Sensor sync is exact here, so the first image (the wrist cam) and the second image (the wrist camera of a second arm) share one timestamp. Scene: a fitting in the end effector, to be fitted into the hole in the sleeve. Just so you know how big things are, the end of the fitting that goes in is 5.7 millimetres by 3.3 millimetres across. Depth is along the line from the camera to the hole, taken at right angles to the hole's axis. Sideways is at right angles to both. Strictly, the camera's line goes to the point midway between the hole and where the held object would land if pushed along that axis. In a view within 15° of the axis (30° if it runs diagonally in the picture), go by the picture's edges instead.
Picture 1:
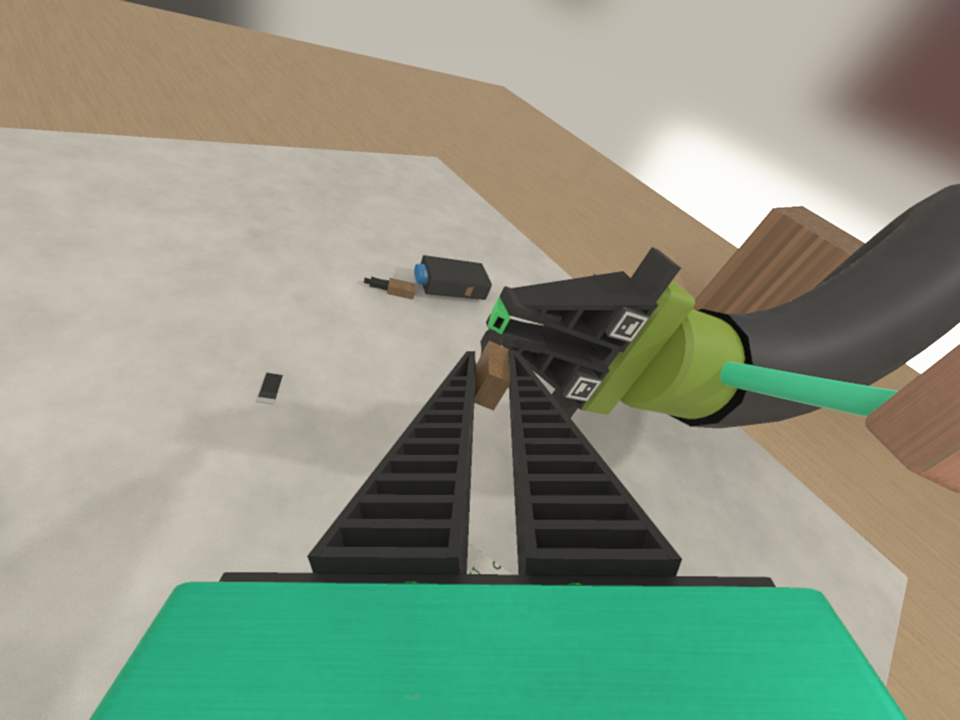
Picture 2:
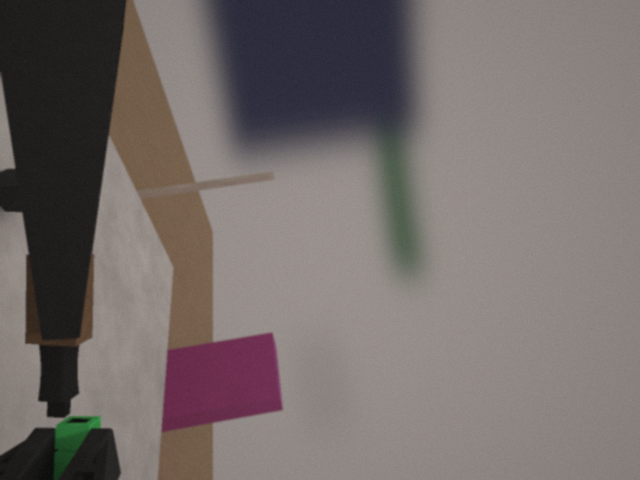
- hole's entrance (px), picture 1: (498, 322)
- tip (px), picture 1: (491, 334)
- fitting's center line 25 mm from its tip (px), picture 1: (491, 359)
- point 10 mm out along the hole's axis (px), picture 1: (497, 331)
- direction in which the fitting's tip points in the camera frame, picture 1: [0.02, -0.51, 0.86]
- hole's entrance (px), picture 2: (79, 420)
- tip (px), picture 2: (58, 415)
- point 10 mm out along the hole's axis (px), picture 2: (80, 388)
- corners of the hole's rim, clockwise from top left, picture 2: (65, 422), (72, 418), (92, 418), (86, 422)
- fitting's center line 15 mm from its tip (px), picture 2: (59, 369)
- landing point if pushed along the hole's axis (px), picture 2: (58, 419)
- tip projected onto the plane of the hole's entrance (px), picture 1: (491, 333)
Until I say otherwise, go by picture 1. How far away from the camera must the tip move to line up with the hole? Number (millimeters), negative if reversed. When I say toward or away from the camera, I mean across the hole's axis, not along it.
-7
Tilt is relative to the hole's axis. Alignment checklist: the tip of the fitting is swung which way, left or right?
left
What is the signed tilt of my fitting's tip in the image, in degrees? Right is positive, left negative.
-6°
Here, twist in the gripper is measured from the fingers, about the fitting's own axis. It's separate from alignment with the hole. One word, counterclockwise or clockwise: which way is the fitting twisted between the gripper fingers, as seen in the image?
clockwise
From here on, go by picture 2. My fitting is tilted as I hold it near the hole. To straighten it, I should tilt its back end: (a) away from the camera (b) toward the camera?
a
